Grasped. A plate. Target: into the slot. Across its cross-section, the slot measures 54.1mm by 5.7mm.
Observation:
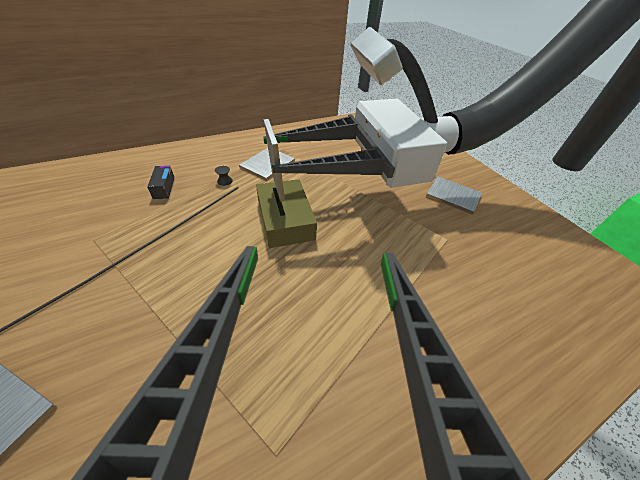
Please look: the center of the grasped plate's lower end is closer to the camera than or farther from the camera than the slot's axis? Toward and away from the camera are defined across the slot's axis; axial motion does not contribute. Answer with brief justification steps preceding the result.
Lower end at [278, 187], slot at [278, 200]
Gap along the axis ≈ 15.8 mm
Pushed straight in, it lands at [279, 197]
Its miss has a component of 2.9 px farther from the camera
Scale that way ≈ 0.52 px/mm
Offset = 2.9 / 0.52 = 5.6 mm
So: farther

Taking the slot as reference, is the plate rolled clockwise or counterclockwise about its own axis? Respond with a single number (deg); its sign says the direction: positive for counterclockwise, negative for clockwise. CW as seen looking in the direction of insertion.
0

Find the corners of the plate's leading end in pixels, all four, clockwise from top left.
[272, 174], [276, 174], [285, 200], [280, 201]

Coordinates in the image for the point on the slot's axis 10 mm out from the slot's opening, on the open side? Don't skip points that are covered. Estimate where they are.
[278, 194]

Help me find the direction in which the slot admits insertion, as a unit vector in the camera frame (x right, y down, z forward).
[-0.07, 0.67, 0.74]

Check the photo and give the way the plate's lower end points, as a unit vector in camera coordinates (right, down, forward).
[-0.01, 0.66, 0.75]

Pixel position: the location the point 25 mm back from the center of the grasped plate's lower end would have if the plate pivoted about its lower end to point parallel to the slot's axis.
[277, 168]

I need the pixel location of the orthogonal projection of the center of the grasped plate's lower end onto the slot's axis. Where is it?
[277, 190]
